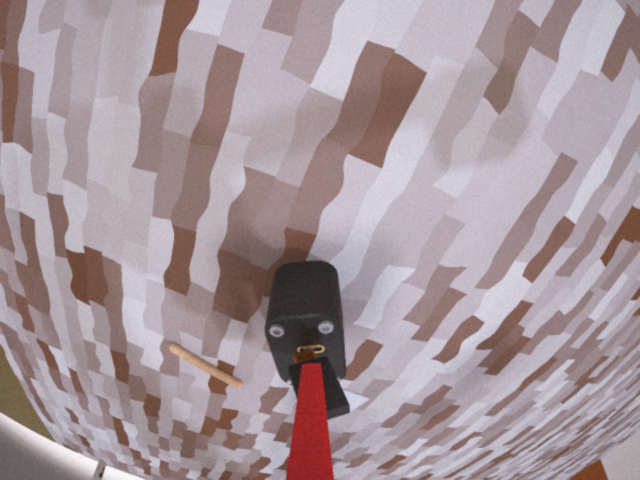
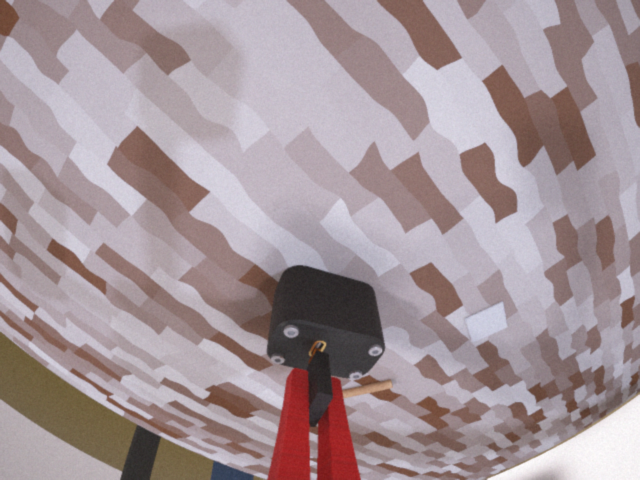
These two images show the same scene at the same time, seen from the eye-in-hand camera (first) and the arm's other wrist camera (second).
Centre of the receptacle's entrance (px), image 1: (310, 349)
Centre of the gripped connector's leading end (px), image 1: (302, 352)
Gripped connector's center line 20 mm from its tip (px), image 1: (317, 390)
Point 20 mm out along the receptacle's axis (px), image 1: (309, 393)
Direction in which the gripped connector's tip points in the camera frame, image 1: [-0.28, -0.41, 0.87]
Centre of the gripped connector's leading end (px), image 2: (314, 356)
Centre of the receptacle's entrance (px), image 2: (317, 349)
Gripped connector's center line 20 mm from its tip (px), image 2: (315, 388)
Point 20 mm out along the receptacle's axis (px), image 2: (317, 393)
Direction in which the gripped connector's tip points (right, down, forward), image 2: [-0.02, -0.26, 0.97]
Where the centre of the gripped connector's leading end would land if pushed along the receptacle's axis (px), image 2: (314, 353)
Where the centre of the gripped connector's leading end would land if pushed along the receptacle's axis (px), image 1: (303, 349)
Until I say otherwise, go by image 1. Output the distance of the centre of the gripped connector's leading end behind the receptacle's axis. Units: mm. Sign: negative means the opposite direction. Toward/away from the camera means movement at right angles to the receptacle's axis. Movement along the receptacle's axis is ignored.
0.4
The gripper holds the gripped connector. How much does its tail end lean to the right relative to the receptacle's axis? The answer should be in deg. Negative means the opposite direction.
17
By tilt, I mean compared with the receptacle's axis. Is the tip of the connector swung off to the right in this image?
No.
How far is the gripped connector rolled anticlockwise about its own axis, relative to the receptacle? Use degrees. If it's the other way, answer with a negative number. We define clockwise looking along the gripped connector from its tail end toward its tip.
-3
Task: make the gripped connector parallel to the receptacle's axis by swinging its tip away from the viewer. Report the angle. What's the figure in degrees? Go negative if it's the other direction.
-8
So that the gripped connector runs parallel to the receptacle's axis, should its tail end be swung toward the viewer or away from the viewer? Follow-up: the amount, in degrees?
8° away
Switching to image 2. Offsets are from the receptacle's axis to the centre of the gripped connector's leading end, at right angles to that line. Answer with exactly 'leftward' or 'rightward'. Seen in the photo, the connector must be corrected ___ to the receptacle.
rightward
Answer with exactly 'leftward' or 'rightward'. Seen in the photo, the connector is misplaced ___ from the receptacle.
leftward
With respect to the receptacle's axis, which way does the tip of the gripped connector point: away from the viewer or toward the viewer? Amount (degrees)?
18° away
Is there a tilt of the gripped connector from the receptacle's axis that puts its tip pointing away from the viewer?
Yes
